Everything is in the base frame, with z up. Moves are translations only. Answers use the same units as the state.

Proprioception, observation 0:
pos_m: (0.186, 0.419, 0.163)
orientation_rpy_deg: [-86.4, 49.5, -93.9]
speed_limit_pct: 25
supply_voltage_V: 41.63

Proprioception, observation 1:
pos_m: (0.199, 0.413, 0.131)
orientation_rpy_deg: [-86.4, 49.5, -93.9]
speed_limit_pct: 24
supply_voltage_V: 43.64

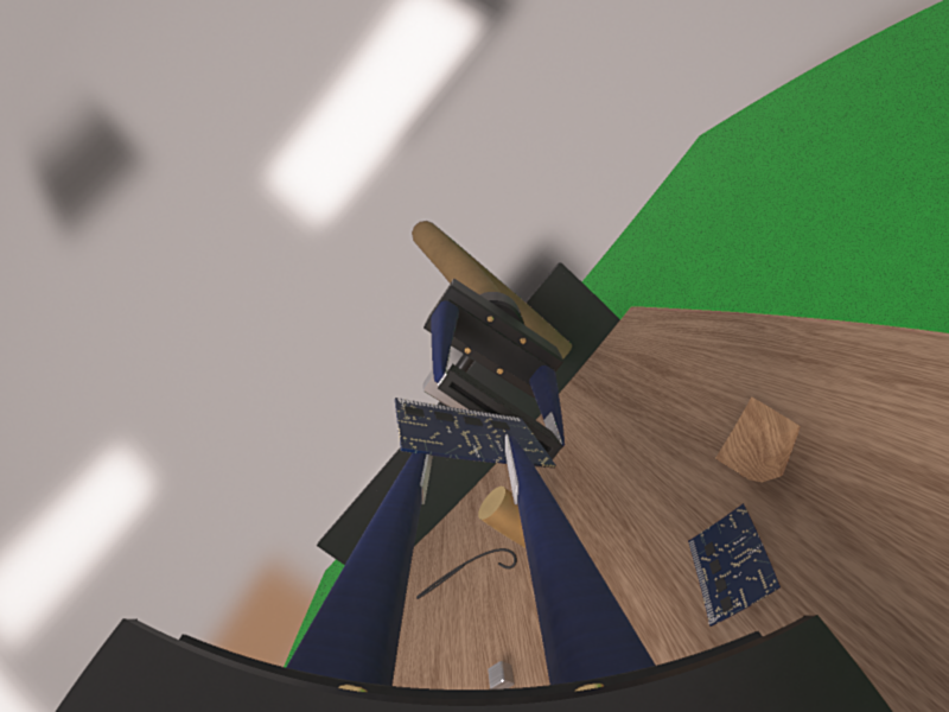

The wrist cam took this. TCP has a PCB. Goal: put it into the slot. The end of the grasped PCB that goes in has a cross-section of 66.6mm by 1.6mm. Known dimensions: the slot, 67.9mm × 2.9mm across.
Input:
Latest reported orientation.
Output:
[-86.4, 49.5, -93.9]
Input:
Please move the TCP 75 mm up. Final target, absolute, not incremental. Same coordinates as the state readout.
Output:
(0.199, 0.413, 0.206)
